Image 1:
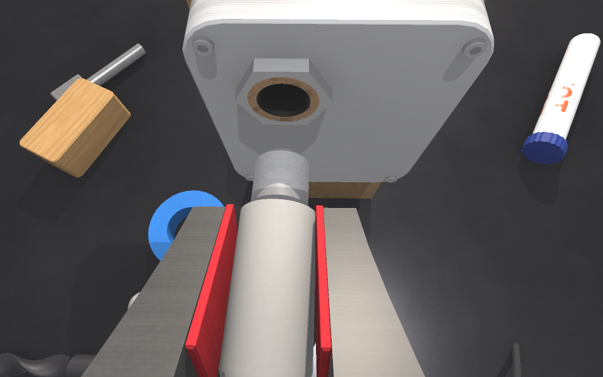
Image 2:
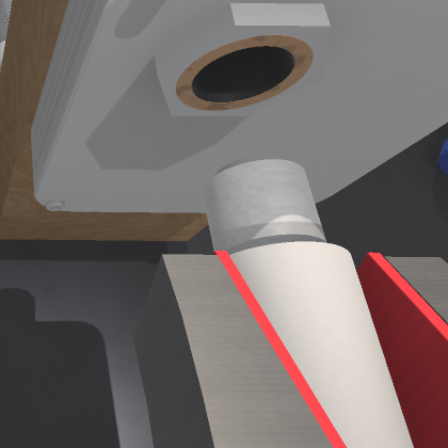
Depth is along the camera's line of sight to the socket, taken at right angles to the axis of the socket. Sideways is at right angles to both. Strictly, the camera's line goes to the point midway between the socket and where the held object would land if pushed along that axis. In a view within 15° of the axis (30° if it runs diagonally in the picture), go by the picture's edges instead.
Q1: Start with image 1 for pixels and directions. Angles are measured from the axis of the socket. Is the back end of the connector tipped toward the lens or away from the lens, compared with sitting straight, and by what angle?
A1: Toward the lens, 5.3°
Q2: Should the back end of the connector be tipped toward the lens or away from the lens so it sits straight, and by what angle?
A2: Away from the lens, 5.3°
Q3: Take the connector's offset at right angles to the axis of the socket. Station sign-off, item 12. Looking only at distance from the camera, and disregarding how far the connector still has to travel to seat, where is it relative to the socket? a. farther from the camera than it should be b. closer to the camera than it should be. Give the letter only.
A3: a
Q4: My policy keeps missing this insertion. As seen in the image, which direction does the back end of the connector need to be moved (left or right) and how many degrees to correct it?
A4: Right, 2.1 degrees
